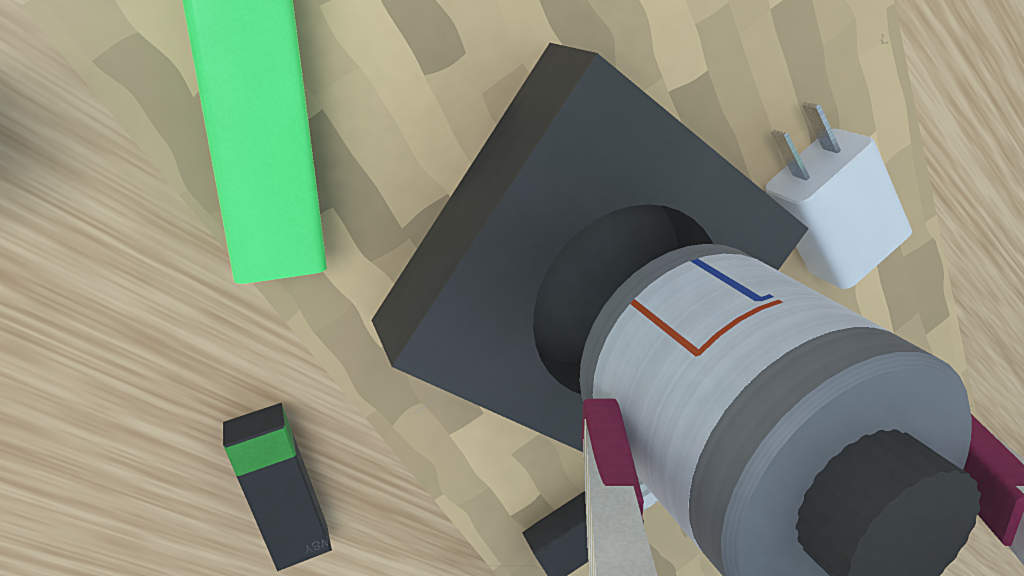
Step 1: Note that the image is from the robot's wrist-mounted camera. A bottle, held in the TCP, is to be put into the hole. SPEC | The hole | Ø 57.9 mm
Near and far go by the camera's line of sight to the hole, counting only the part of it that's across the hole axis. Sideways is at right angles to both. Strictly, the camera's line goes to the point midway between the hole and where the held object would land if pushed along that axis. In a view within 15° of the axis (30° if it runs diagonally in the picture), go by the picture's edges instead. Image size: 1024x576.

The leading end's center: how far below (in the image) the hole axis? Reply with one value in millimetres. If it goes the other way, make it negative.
+0.6
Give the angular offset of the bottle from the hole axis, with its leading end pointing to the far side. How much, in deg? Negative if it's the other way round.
-1
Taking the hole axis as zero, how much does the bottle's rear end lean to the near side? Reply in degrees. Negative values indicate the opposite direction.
-1
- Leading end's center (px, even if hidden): [678, 348]
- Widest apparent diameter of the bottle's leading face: 211 px
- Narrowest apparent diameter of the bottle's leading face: 154 px
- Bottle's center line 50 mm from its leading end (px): [826, 468]
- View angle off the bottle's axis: 45°
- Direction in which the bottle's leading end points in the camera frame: [-0.36, -0.38, 0.85]
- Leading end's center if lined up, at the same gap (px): [678, 345]
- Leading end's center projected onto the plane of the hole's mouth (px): [630, 309]
